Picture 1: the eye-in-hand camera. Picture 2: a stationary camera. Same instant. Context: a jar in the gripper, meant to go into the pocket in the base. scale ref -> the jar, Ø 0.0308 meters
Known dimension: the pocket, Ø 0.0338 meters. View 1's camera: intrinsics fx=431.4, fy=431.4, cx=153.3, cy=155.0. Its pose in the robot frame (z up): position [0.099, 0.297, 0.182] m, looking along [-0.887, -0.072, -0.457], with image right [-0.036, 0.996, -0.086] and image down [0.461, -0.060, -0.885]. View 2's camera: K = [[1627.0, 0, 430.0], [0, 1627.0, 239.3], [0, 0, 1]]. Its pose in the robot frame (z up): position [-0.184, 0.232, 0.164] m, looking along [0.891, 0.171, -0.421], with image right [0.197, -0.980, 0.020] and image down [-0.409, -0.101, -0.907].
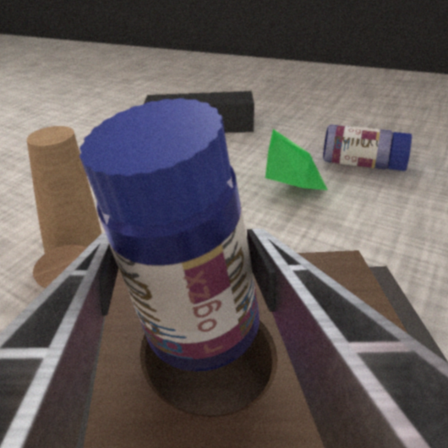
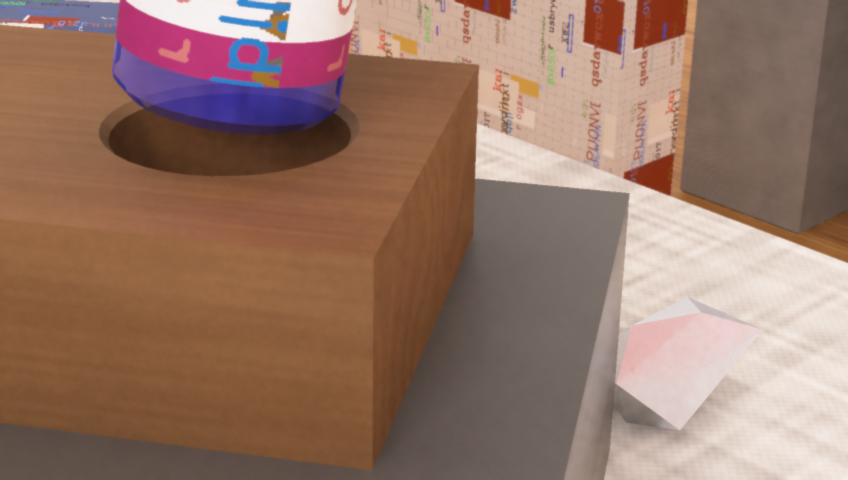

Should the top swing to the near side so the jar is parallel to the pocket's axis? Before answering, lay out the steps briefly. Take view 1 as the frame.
If it were straight, the jar would be seen about 42° from end-on
It's seen about 38° from end-on
Its top leans 42 - 38 = 4° to the near side, so its lower end points to the far side
=> No

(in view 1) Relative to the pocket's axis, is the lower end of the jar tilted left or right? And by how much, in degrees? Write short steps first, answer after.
Lower end at [202, 321]
50 mm back along its center line: [160, 171]
If it were straight, that would be at [194, 158]
The difference has a component of 33.6 px left
At about 4.65 px/mm, that's 33.6 / 4.65 = 7.2 mm
Its top leans asin(7.2 / 50) = 8° that way, so its lower end points right
=> Right, 8°

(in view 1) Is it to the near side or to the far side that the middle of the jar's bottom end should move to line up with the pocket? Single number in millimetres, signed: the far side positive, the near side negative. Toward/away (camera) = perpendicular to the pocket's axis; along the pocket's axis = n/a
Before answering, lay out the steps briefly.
View 1: lower end at [202, 321], pocket at [207, 349]
View 2: lower end at [225, 99], pocket at [230, 126]
Let g be the gap along the axis, d the offset away from view 1's camera, and s the offset to the right in view 1
s ≈ -1.0 mm
In view 1 it looks 7.0 mm out along the axis: 0.62 g + 0.78 d + 0.01 s = 7.0
In view 2 it looks 3.7 mm out along the axis: 0.93 g - 0.33 d + 0.12 s = 3.7
Solving: g = 5.7 mm, d = 4.5 mm
=> -4.5
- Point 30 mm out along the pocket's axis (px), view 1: [203, 263]
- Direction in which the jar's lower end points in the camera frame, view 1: [0.23, 0.83, 0.51]
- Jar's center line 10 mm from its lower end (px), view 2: [235, 28]
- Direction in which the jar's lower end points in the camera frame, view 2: [-0.18, 0.91, 0.37]
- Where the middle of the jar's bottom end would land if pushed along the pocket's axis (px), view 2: [226, 138]
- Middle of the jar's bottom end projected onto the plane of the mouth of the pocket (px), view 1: [202, 335]
